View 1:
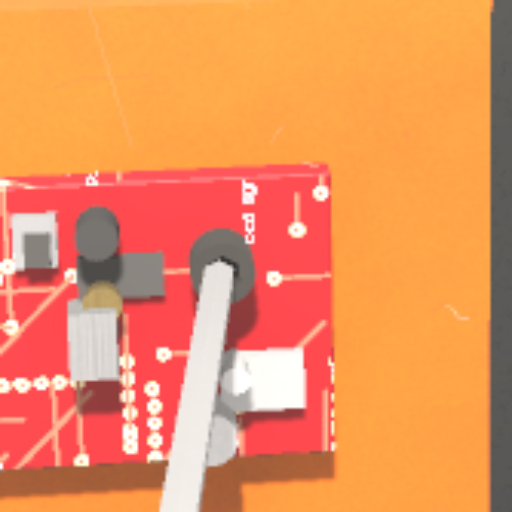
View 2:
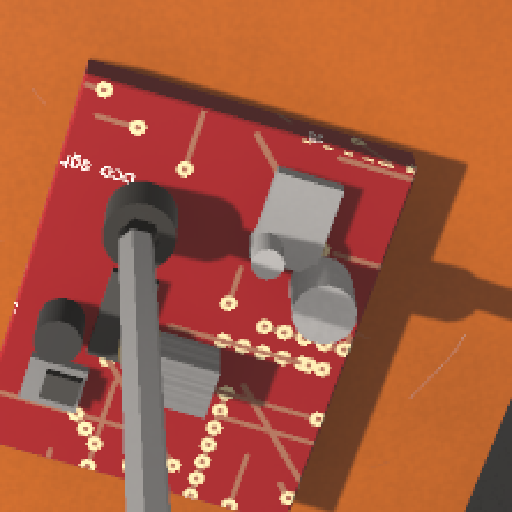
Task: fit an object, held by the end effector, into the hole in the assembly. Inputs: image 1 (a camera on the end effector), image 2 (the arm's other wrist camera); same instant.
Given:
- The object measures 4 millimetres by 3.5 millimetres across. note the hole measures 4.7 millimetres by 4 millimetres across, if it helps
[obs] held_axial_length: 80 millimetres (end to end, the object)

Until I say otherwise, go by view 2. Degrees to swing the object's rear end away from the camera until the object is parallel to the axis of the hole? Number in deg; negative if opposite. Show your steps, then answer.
Tip at x=136, y=242
30 mm back along its center line: x=145, y=442
If it were straight, that would be at x=118, y=397
The difference has a component of 44.2 px further from the camera
At about 9.98 px/mm, that's 44.2 / 9.98 = 4.4 mm
Its rear end leans asin(4.4 / 30) = 8° that way, so its tip points nearer to the camera
Final answer: -8
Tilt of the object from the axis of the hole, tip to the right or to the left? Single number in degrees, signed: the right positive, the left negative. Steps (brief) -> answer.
Tip at x=136, y=242
30 mm back along its center line: x=145, y=442
If it were straight, that would be at x=118, y=397
The difference has a component of 31.7 px to the right
At about 11.37 px/mm, that's 31.7 / 11.37 = 2.8 mm
Its rear end leans asin(2.8 / 30) = 5° that way, so its tip points to the left
Final answer: -5
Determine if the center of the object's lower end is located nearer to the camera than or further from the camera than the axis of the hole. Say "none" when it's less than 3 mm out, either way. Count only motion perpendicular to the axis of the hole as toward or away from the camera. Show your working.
View 2: tip at x=136, y=242, hole at x=139, y=237
View 1: tip at x=219, y=274, hole at x=223, y=274
Let g be the gap along the axis, d the offset away from view 2's camera, and s the offset to the right in view 2
s ≈ -0.3 mm
In view 2 it looks 0.6 mm out along the axis: 0.44 g + 0.9 d = 0.6
In view 1 it looks -0.4 mm across the axis (right is positive): -1.0 d + 0.07 s = -0.4
Solving: g = 0.6 mm, d = 0.4 mm
Final answer: none
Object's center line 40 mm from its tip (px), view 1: x=188, y=457
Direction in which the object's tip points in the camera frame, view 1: [0.05, -0.33, 0.94]
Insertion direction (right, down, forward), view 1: [-0.08, -0.22, 0.97]
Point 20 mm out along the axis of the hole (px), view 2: x=128, y=332
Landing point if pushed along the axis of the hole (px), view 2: x=136, y=240
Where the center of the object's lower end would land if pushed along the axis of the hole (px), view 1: x=219, y=273
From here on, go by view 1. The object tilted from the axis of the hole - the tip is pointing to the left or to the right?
Right
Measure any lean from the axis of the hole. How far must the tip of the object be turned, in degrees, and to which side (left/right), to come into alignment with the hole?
8 degrees, left
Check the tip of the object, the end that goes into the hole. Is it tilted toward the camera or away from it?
Toward the camera
